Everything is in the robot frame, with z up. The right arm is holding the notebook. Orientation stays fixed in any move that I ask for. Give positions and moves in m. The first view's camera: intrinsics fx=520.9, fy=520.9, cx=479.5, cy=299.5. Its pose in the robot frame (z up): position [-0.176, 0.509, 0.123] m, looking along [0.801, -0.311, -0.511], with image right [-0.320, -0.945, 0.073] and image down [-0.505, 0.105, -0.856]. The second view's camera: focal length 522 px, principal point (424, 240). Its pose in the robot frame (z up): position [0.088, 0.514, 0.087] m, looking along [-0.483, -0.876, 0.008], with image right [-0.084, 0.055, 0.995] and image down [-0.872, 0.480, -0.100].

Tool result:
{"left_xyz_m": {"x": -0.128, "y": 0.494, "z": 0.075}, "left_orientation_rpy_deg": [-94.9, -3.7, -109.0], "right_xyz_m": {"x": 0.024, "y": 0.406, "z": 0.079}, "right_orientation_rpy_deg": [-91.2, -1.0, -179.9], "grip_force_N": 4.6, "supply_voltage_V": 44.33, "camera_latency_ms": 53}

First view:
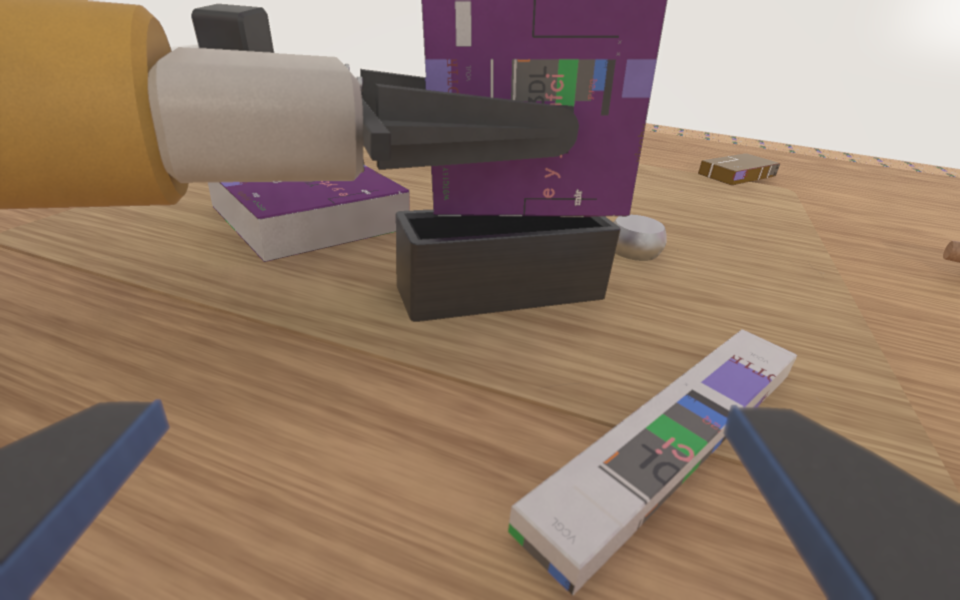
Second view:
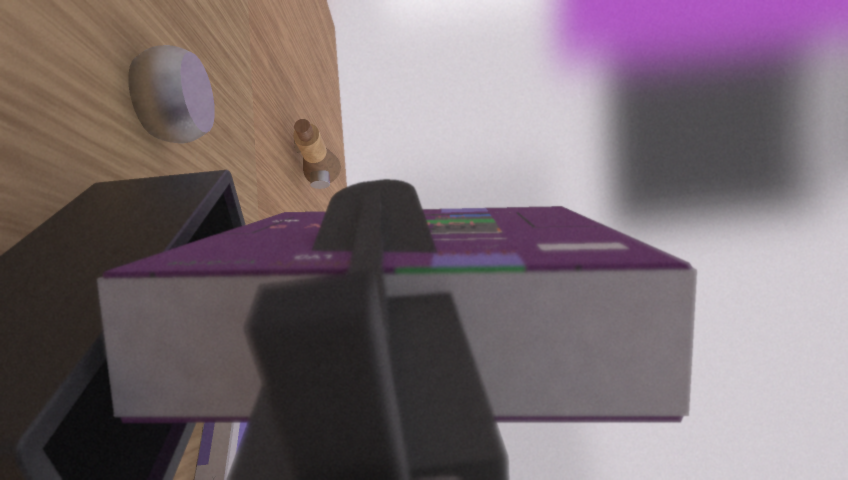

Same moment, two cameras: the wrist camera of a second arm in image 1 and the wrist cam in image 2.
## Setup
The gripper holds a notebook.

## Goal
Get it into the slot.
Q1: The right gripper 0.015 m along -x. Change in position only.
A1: {"x": -0.015, "y": 0.000, "z": 0.000}
